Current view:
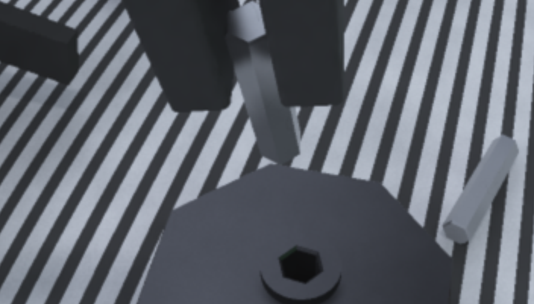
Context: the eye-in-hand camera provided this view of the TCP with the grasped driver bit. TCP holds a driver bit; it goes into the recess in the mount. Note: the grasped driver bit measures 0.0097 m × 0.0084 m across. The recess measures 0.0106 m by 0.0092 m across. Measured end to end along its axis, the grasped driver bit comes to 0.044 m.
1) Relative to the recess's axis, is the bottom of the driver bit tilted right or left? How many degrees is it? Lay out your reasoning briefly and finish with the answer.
Bottom at (281, 146)
30 mm back along its center line: (261, 67)
If it were straight, that would be at (283, 34)
The difference has a component of 19.9 px left
At about 5.44 px/mm, that's 19.9 / 5.44 = 3.7 mm
Its top leans asin(3.7 / 30) = 7° that way, so its bottom points right
Answer: Right, 7°
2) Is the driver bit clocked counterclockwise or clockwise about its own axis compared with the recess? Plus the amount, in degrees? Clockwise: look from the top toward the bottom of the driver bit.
Clockwise, 12°
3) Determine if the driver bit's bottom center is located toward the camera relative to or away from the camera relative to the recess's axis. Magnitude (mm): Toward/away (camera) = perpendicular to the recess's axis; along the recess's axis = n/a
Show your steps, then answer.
Bottom at (281, 146), recess at (300, 264)
Gap along the axis ≈ 40.1 mm
Pushed straight in, it lands at (281, 255)
Its miss has a component of 8.8 px away from the camera
Scale that way ≈ 3.22 px/mm
Offset = 8.8 / 3.22 = 2.7 mm
Answer: Away, 2.7 mm
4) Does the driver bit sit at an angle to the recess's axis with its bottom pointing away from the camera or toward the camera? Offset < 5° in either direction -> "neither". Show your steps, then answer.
Bottom at (281, 146)
30 mm back along its center line: (261, 67)
If it were straight, that would be at (283, 34)
The difference has a component of 27.9 px toward the camera
At about 3.44 px/mm, that's 27.9 / 3.44 = 8.1 mm
Its top leans asin(8.1 / 30) = 16° that way, so its bottom points away from the camera
Answer: Away
